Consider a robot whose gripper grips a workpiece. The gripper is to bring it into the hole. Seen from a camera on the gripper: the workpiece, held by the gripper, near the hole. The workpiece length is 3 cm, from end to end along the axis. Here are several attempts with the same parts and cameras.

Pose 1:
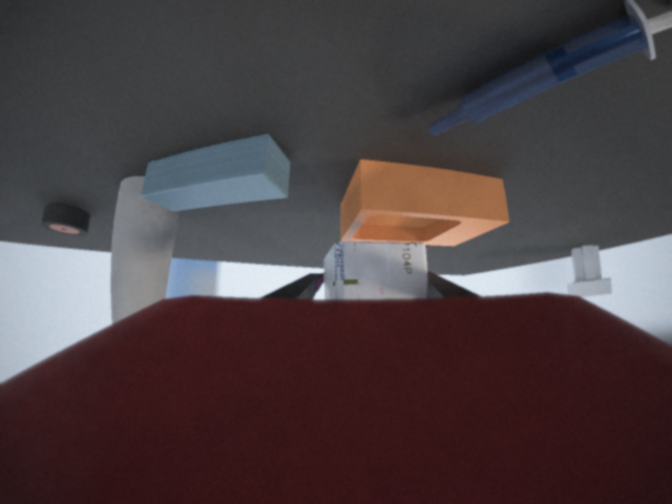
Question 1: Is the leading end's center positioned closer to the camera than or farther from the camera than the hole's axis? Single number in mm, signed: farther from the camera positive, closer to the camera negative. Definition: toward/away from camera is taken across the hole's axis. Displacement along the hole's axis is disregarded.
-6.2
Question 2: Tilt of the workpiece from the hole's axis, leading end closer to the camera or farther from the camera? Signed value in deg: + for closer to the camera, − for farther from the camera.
0
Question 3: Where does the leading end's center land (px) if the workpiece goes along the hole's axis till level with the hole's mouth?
(370, 228)

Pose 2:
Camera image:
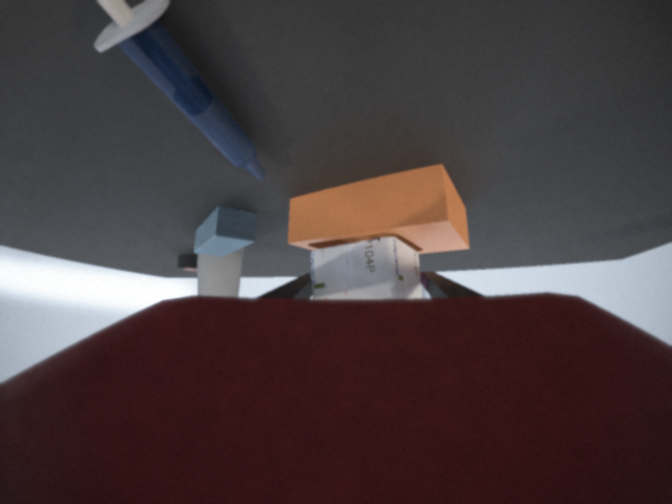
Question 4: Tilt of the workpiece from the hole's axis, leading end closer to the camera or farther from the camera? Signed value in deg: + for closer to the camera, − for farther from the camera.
-2
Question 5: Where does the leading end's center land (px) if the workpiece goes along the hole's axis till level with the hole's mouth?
(367, 246)

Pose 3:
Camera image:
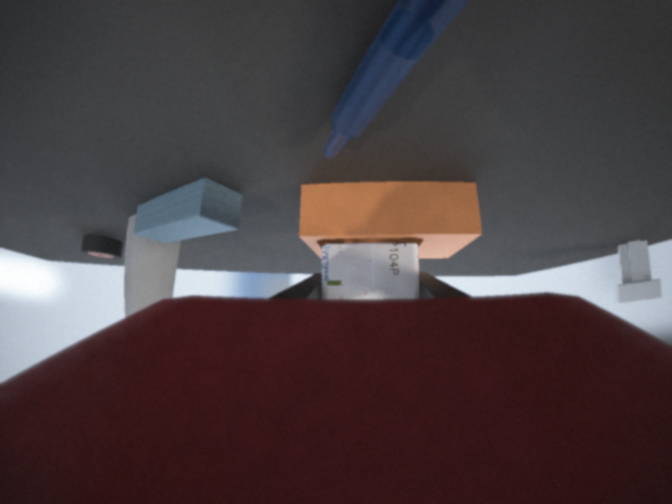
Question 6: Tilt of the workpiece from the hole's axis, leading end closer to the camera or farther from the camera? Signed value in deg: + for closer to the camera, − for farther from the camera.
0
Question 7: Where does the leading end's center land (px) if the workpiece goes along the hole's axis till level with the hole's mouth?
(370, 249)

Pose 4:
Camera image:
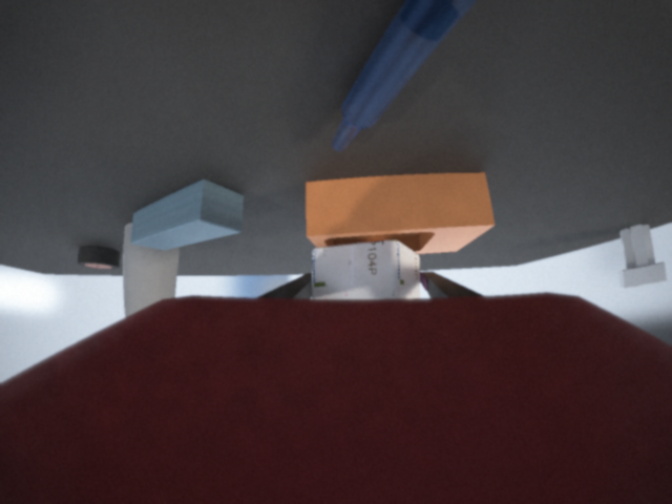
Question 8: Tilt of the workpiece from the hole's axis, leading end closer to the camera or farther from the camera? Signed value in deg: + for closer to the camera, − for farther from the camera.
-1
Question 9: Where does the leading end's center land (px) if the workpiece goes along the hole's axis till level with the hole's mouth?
(368, 248)

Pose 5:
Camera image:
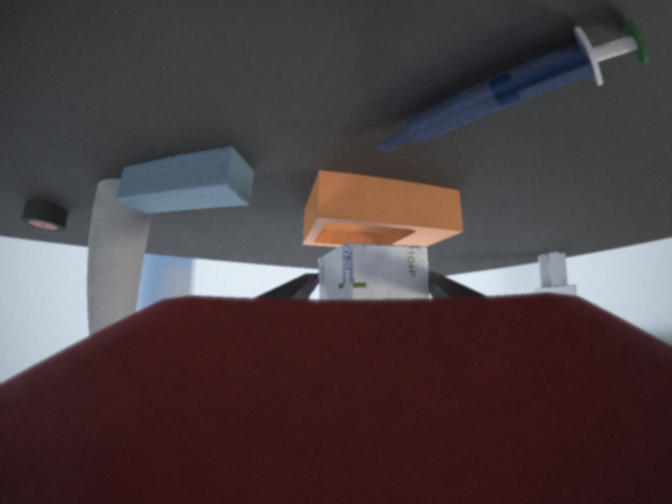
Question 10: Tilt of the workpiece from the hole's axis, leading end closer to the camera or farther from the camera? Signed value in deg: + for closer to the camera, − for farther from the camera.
1
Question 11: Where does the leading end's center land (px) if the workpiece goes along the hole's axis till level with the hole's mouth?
(369, 230)

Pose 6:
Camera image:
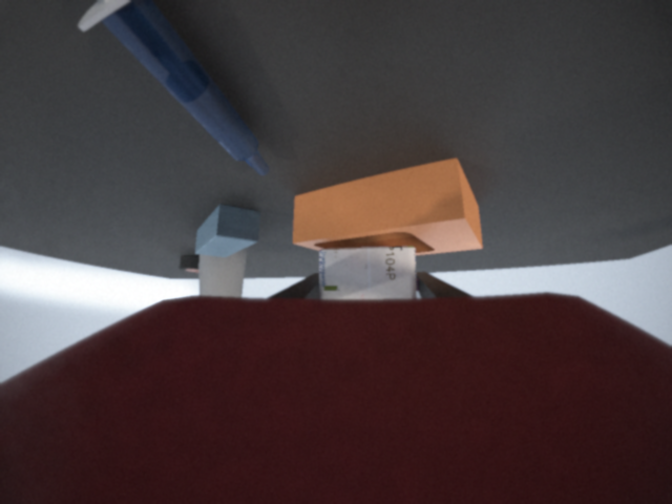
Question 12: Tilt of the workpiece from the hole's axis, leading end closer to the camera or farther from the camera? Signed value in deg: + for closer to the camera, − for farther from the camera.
4
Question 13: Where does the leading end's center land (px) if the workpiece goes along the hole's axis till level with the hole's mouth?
(369, 249)

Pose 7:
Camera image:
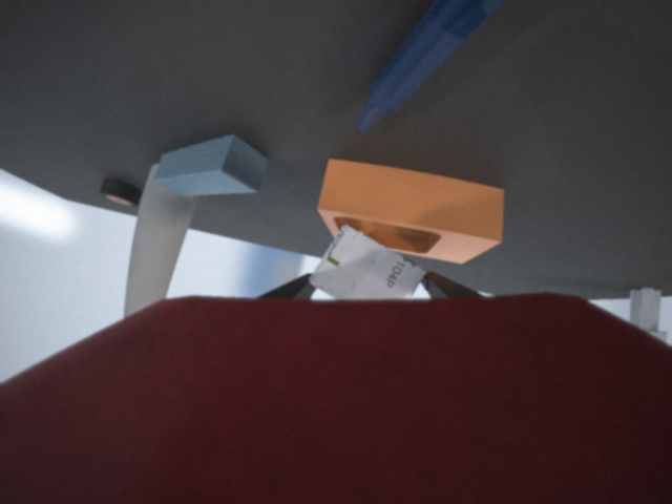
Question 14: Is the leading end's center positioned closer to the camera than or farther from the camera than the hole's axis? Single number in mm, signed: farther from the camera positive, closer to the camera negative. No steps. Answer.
4.0
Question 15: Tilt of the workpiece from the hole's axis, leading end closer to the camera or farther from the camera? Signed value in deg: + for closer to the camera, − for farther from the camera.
1
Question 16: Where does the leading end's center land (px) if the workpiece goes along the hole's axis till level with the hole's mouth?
(389, 240)

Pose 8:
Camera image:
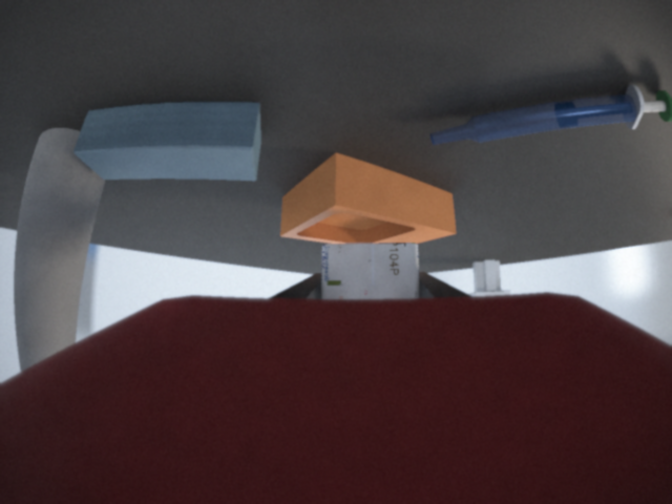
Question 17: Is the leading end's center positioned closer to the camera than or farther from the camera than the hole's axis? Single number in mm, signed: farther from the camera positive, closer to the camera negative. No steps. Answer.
-2.4
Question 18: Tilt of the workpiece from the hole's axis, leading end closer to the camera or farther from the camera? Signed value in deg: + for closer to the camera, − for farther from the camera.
0
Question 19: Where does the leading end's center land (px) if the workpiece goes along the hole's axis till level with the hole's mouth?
(369, 230)
